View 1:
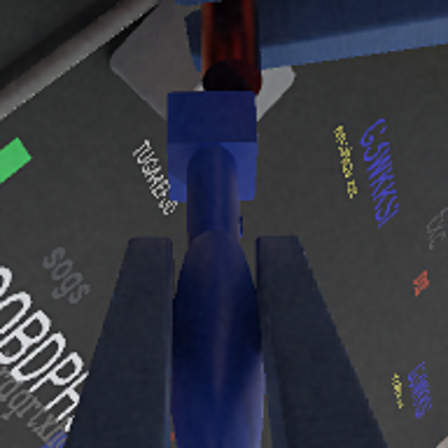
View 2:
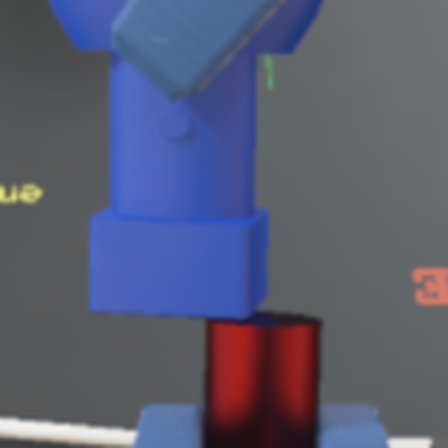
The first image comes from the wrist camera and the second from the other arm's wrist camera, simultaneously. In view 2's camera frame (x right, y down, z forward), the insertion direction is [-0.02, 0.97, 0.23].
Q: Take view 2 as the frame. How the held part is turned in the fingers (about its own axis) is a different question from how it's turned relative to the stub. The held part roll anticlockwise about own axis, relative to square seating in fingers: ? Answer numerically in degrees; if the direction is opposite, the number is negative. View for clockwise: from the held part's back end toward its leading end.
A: 0
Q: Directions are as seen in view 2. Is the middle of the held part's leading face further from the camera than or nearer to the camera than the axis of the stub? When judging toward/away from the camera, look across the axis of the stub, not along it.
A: further
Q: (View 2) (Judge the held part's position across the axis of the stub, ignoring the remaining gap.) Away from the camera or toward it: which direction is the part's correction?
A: Toward the camera.
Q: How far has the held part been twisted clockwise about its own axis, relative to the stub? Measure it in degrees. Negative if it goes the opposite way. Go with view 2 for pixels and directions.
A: 2
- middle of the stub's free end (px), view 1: [232, 83]
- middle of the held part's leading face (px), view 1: [211, 121]
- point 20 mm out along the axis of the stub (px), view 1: [236, 202]
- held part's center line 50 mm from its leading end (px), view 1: [218, 437]
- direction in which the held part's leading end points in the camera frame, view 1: [-0.03, -0.87, 0.49]
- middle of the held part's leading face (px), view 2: [180, 305]
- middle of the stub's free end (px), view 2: [263, 319]
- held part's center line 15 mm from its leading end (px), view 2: [182, 154]
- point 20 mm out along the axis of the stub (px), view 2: [268, 111]
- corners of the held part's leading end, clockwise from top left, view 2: [88, 313], [118, 290], [268, 298], [248, 321]
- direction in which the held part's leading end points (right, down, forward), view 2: [-0.02, 0.97, 0.23]
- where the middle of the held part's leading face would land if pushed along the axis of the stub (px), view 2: [180, 309]
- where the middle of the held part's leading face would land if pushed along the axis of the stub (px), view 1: [211, 119]
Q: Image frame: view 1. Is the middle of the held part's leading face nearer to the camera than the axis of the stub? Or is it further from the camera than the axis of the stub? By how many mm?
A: further, 8.7 mm
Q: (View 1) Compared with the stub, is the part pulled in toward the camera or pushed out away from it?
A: Pushed out
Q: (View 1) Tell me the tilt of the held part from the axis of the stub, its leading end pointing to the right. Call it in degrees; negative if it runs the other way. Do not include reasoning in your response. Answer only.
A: 0
